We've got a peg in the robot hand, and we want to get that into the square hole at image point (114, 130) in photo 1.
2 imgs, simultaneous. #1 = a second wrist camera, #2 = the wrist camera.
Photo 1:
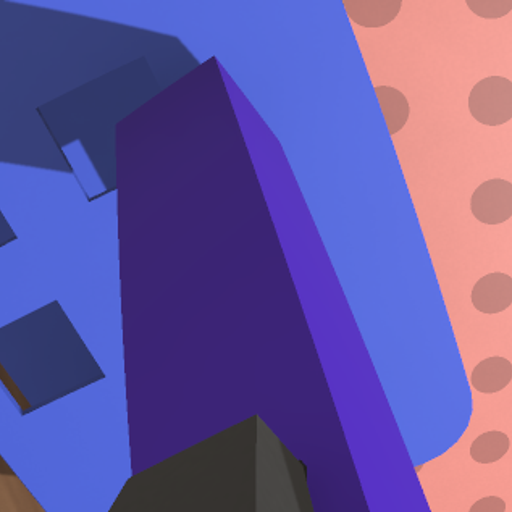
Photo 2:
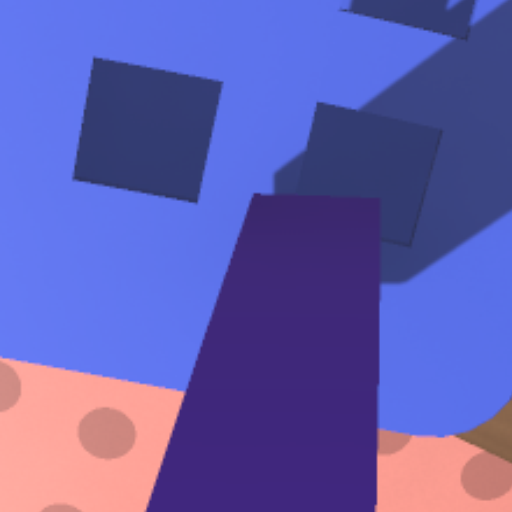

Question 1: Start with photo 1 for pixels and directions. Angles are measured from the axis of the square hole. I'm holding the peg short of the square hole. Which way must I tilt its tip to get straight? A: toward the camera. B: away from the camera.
B

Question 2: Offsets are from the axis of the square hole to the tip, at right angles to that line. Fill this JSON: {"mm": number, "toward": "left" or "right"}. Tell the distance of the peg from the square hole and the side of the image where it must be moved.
{"mm": 12, "toward": "left"}

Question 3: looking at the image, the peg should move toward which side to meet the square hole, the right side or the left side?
the left side

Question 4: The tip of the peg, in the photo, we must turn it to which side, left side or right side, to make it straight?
right

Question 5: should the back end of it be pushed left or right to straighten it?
left

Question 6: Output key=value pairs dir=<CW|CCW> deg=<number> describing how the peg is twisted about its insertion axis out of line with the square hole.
dir=CCW deg=12.1

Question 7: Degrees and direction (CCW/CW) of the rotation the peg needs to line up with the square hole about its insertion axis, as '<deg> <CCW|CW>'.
12.1 CW

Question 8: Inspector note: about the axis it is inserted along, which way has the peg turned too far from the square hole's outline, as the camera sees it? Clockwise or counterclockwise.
counterclockwise
